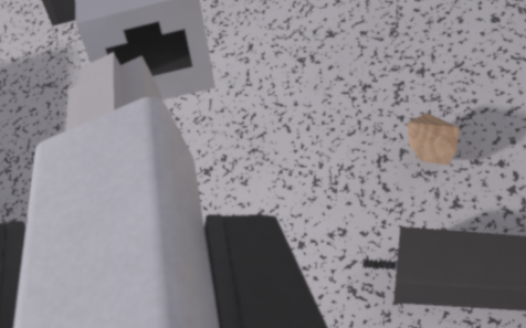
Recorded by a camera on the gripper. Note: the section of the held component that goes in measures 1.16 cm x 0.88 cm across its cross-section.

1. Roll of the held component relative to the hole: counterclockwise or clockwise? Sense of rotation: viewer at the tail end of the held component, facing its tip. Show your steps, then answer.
Across its tip, its midline runs from (80,106) to (151,74)
Matched to the hole, that would run from (77,99) to (154,81)
So it's rolled about 11° counterclockwise
=> Counterclockwise

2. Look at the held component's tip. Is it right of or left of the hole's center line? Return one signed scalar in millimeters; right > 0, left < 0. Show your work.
Tip at (115,90), hole at (149,57)
Gap along the axis ≈ 5.8 mm
Pushed straight in, it lands at (113,64)
Its miss has a component of 36.6 px left
Scale that way ≈ 6.71 px/mm
Offset = 36.6 / 6.71 = 5.5 mm
=> -5.5

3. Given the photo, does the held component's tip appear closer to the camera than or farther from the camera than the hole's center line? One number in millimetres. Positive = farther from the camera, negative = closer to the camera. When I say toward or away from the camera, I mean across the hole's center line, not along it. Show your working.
Tip at (115,90), hole at (149,57)
Gap along the axis ≈ 5.8 mm
Pushed straight in, it lands at (113,64)
Its miss has a component of 3.6 px farther from the camera
Scale that way ≈ 5.6 px/mm
Offset = 3.6 / 5.6 = 0.6 mm
=> 0.6

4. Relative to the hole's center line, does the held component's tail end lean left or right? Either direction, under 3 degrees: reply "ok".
ok

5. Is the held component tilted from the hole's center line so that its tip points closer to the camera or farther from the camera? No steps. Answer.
Farther
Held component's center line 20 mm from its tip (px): (116,181)
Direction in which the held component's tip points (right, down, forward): [-0.05, -0.76, 0.65]
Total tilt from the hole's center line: 8 degrees
